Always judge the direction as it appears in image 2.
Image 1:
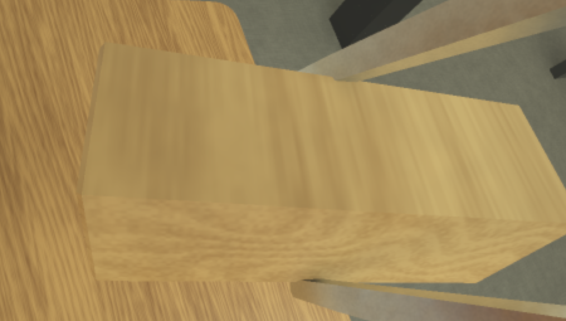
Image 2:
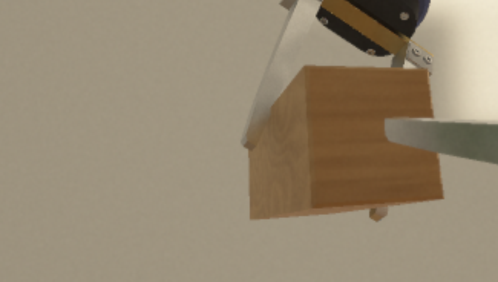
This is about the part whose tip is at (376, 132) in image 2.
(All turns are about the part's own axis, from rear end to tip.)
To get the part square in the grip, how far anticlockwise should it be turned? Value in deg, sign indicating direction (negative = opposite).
-30
